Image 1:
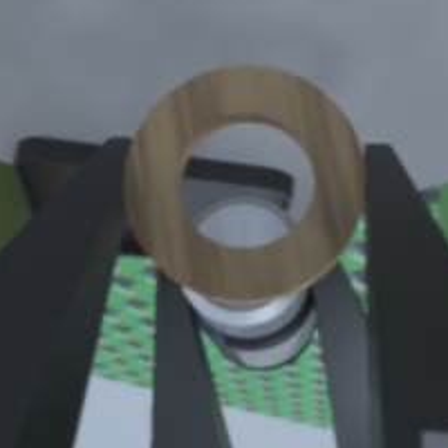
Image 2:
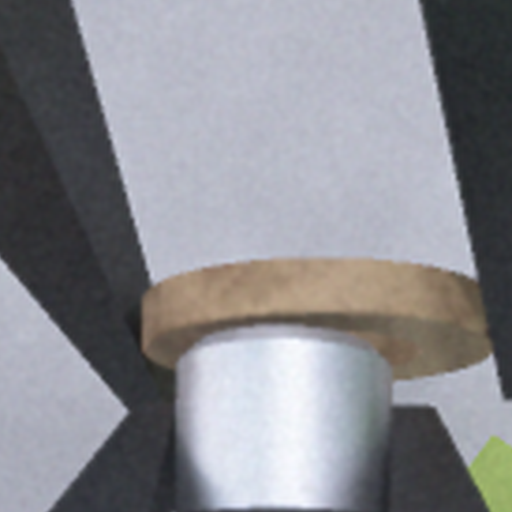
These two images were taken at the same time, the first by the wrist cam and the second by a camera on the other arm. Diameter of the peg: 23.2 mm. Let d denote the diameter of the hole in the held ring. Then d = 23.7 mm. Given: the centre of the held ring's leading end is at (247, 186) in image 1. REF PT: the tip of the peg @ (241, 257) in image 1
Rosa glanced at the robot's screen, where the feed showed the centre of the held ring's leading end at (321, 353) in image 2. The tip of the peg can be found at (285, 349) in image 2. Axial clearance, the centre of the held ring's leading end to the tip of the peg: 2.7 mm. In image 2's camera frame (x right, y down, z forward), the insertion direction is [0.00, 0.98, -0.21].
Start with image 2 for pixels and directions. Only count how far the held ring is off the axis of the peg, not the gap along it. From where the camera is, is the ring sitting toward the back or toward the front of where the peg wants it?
back
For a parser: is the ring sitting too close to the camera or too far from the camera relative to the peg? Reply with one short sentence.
It is too far from the camera.
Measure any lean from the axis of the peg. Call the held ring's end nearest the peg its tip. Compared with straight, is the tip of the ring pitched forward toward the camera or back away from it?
The tip is pitched back away from the camera.
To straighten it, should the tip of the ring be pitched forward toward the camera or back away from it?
The tip should be pitched forward toward the camera.
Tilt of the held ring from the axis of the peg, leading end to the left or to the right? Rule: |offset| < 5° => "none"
none
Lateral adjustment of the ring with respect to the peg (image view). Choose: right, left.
Left
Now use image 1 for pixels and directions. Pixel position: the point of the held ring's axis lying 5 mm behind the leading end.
(245, 180)
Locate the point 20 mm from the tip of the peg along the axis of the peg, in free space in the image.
(232, 231)
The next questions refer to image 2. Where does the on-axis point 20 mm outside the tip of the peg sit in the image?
(288, 175)
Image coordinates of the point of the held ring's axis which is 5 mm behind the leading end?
(320, 311)
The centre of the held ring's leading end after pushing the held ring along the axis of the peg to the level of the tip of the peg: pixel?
(320, 376)
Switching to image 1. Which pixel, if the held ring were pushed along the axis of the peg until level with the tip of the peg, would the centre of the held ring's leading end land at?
(248, 190)
